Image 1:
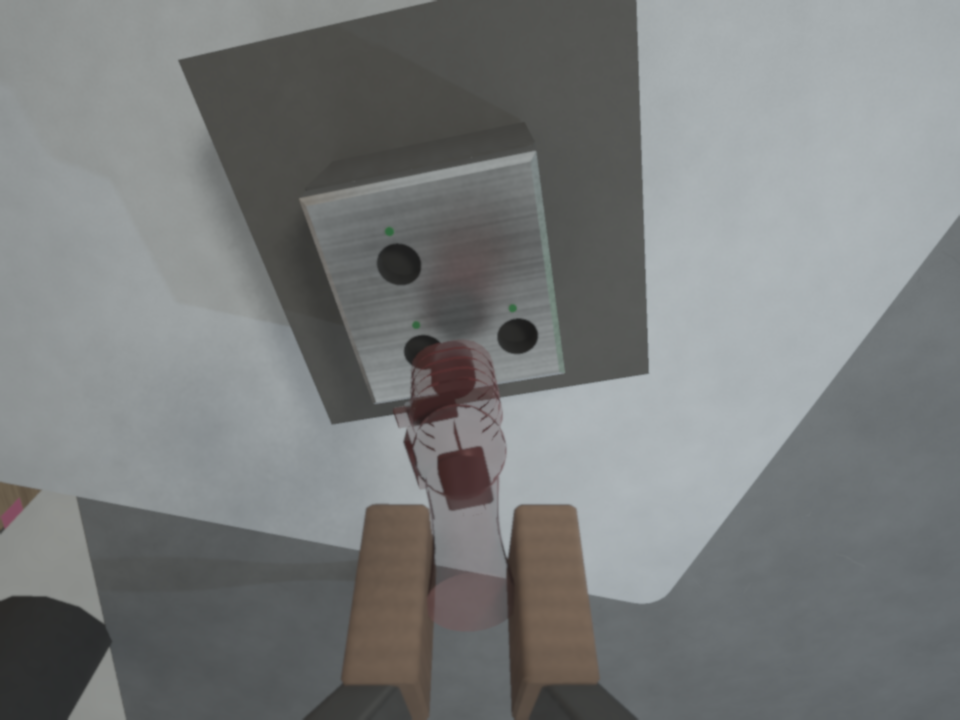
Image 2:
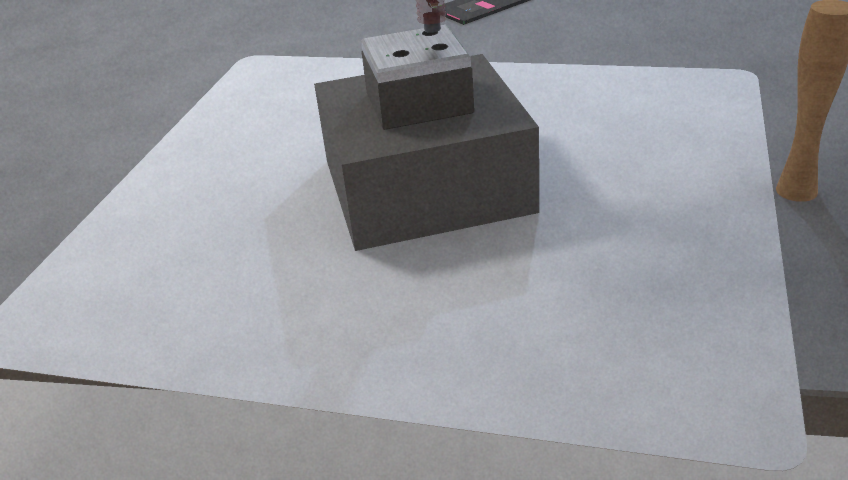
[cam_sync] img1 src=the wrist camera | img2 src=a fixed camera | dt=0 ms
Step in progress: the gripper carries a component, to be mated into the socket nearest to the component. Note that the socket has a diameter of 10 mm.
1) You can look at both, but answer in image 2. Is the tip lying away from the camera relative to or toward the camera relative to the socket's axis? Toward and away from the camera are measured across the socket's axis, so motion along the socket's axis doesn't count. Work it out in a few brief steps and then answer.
Image 2: tip at [432, 30], socket at [439, 46]
Image 1: tip at [451, 358], socket at [424, 352]
Let g be the gap along the axis, d the offset away from image 2's camera, and s the offset to the right in image 2
s ≈ -3.3 mm
In image 2 it looks 9.9 mm out along the axis: 0.92 g + 0.39 d = 9.9
In image 1 it looks 6.4 mm across the axis (right is positive): 0.99 d + 0.15 s = 6.4
Solving: g = 7.8 mm, d = 7.0 mm
Answer: Away

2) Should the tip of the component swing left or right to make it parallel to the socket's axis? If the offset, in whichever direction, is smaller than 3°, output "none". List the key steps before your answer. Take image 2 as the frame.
Tip at [432, 30]
10 mm back along its center line: [431, 13]
If it were straight, that would be at [431, 13]
The difference has a component of 0.1 px left
At about 1.74 px/mm, that's 0.1 / 1.74 = 0.1 mm
Its tail end leans asin(0.1 / 10) = 1° that way, so its tip points right
Answer: none

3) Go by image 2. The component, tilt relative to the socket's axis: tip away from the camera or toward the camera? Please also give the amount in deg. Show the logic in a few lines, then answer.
Tip at [432, 30]
10 mm back along its center line: [431, 13]
If it were straight, that would be at [431, 13]
The difference has a component of 0.5 px away from the camera
At about 0.64 px/mm, that's 0.5 / 0.64 = 0.8 mm
Its tail end leans asin(0.8 / 10) = 5° that way, so its tip points toward the camera
Answer: Toward, 5°

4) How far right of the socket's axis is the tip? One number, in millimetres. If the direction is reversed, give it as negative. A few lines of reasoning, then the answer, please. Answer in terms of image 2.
Tip at [432, 30], socket at [439, 46]
Gap along the axis ≈ 7.8 mm
Pushed straight in, it lands at [433, 42]
Its miss has a component of 5.7 px left
Scale that way ≈ 1.72 px/mm
Offset = 5.7 / 1.72 = 3.3 mm
Answer: -3.3
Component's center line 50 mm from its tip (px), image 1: [466, 530]
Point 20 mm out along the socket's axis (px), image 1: [416, 400]
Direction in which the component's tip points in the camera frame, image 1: [-0.09, -0.52, 0.85]
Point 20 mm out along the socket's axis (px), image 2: [437, 13]
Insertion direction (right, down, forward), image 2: [0.08, 0.81, 0.58]
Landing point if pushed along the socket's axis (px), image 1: [452, 341]

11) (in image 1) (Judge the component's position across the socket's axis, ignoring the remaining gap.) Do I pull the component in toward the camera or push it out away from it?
Push it out away from the camera, 4.0 mm.

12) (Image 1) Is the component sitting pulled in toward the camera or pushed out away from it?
Pulled in toward the camera, 4.0 mm.
